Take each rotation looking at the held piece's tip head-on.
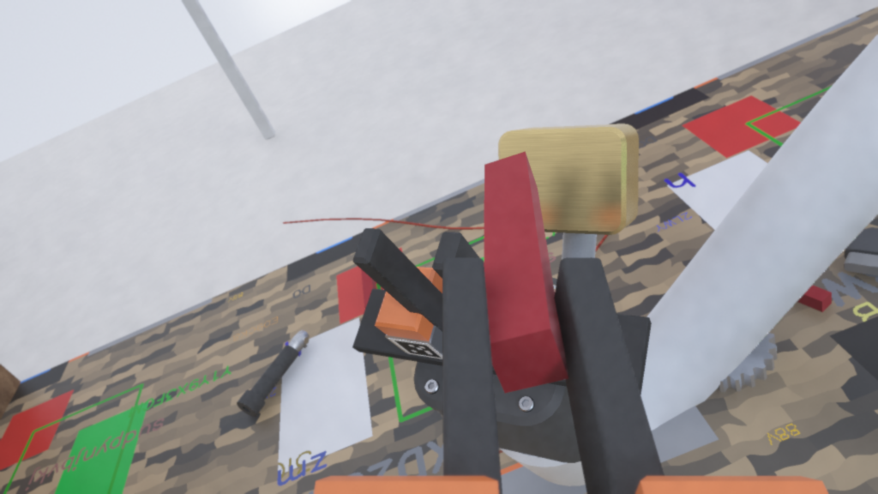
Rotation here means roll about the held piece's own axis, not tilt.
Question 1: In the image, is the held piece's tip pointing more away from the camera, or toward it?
Away
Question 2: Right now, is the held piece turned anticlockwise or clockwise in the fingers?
Clockwise
